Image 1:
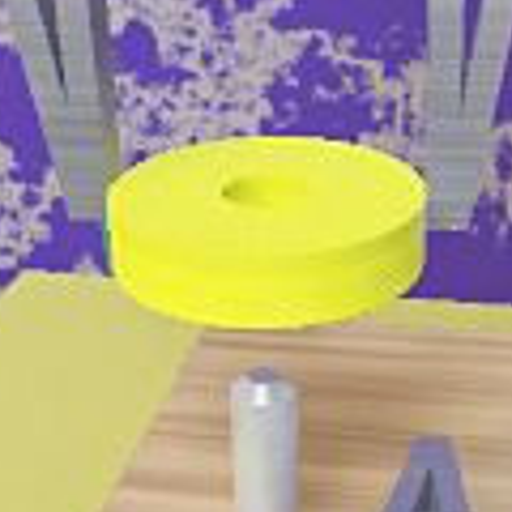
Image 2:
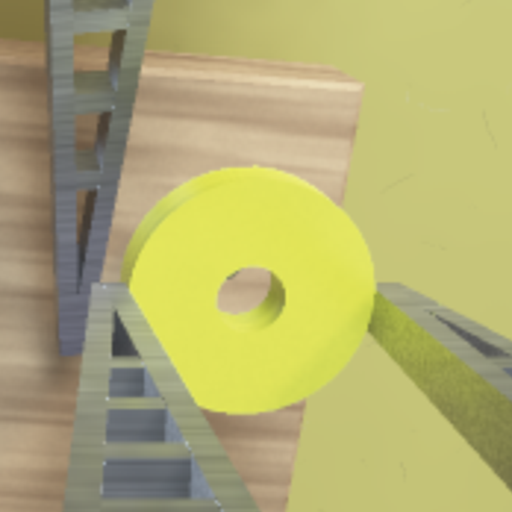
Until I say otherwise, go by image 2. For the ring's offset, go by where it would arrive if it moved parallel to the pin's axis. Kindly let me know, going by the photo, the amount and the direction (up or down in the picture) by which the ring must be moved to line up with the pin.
Down, 1 mm
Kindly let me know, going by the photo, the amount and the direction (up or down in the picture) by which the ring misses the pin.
Up, 1 mm
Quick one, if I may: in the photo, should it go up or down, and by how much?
Down, 1 mm
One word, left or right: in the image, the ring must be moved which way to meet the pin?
right
